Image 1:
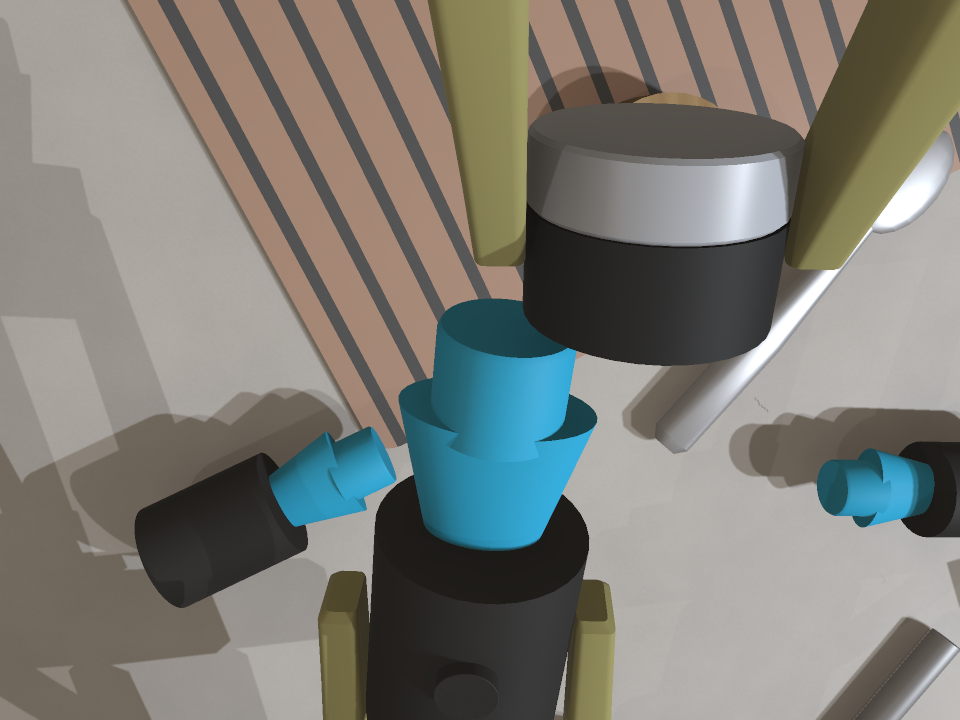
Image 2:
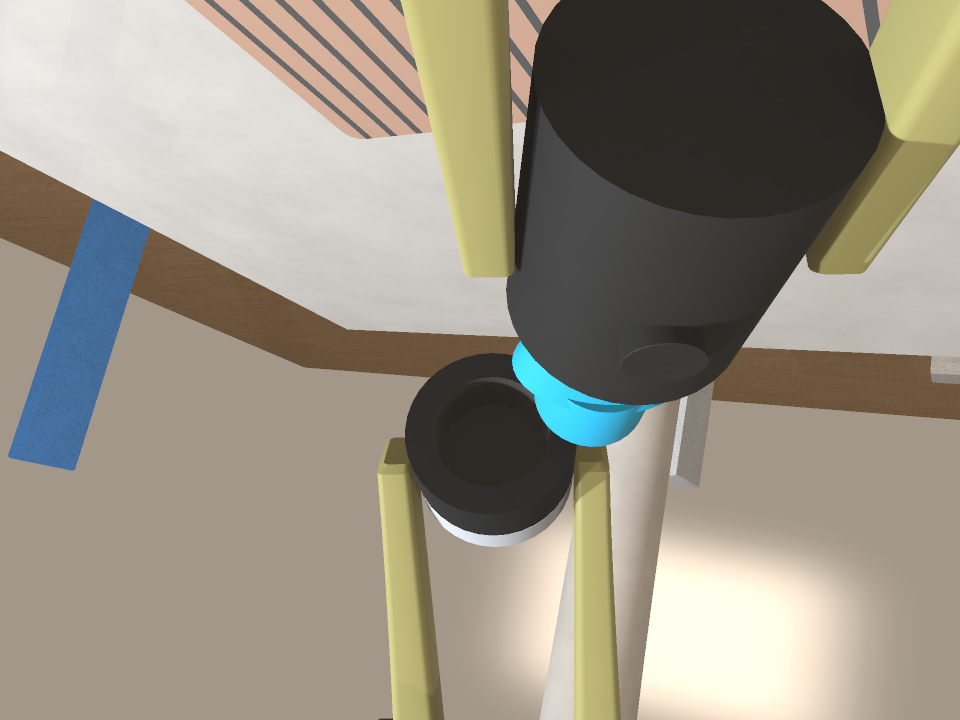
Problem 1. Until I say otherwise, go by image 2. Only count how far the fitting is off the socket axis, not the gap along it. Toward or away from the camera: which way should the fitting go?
Toward the camera
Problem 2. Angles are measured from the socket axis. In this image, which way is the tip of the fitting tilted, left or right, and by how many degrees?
Left, 5 degrees
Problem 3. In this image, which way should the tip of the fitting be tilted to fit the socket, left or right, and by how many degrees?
Right, 5 degrees
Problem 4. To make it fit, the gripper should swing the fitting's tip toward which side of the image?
Right
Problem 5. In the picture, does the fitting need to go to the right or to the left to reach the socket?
It needs to go to the left.
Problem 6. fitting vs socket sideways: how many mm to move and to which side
18 mm, left
